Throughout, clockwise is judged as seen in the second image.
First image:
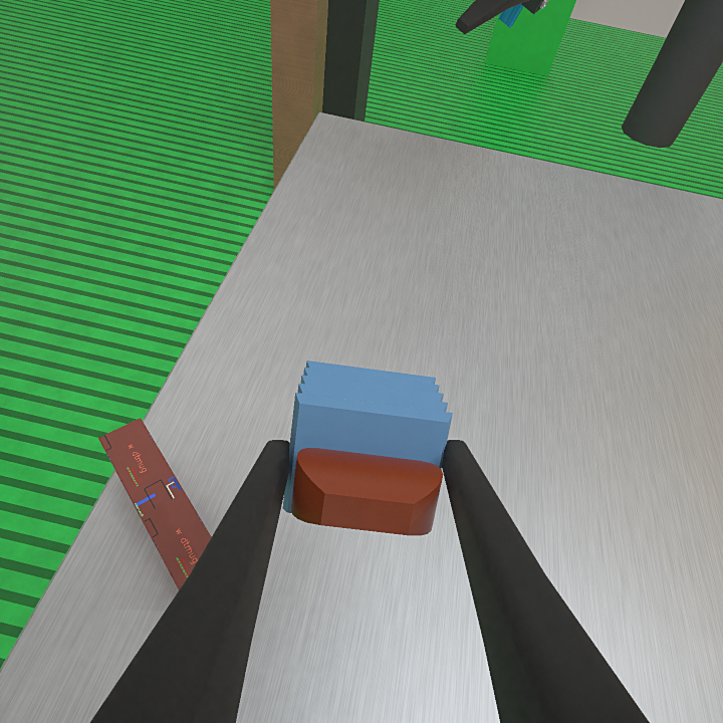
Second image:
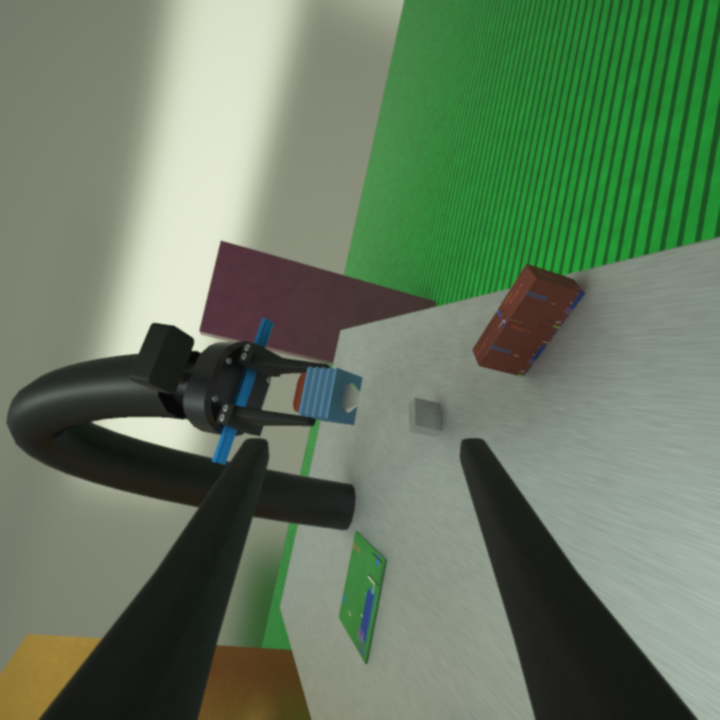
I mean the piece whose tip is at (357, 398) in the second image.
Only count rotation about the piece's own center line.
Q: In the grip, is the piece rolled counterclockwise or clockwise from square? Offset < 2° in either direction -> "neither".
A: Counterclockwise
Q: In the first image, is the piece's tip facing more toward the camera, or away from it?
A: Away
